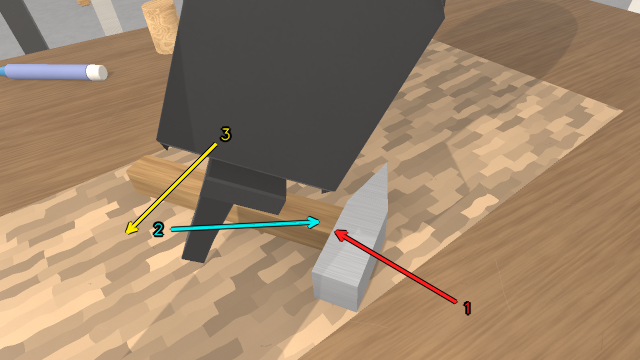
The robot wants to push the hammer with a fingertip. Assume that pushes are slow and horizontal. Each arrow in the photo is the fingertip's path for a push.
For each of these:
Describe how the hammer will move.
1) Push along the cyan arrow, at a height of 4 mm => It slides, and turns clockwise by about 40° (seen from above).
